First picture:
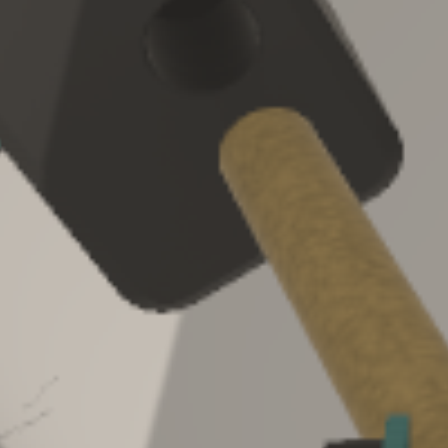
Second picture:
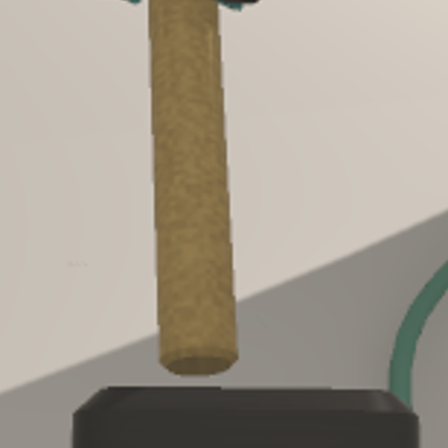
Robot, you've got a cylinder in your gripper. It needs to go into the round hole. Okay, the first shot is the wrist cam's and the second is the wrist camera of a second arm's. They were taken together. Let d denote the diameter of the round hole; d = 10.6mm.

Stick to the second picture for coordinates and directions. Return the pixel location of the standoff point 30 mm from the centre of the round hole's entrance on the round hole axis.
x=202, y=156

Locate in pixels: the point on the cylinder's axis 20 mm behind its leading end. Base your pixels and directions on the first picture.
x=331, y=261

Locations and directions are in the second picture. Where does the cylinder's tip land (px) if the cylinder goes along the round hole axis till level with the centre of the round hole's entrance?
x=197, y=425

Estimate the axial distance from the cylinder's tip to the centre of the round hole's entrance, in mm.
7.1 mm

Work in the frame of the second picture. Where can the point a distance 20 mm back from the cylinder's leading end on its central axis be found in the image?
x=192, y=214

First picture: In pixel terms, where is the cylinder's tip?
x=265, y=147

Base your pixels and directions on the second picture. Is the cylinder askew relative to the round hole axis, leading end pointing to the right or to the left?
right

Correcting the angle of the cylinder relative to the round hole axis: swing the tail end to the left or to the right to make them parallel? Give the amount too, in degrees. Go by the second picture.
right, 4°

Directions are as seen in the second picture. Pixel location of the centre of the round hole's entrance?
x=196, y=415

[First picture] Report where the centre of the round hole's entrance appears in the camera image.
x=203, y=43

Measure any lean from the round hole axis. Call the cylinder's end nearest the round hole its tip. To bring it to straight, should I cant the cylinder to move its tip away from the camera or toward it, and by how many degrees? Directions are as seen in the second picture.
Tip away from the camera, 8°

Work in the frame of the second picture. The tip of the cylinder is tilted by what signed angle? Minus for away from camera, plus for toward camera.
+8°

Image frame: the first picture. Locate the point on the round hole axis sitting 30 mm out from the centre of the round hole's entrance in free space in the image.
x=249, y=180

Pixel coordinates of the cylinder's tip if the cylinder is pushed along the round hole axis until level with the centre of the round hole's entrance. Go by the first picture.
x=255, y=117

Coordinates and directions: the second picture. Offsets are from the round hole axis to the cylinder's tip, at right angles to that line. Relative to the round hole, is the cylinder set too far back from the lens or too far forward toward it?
Too far back from the lens, 9.3 mm.

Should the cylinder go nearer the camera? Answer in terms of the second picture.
Yes

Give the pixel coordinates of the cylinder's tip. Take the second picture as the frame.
x=199, y=366
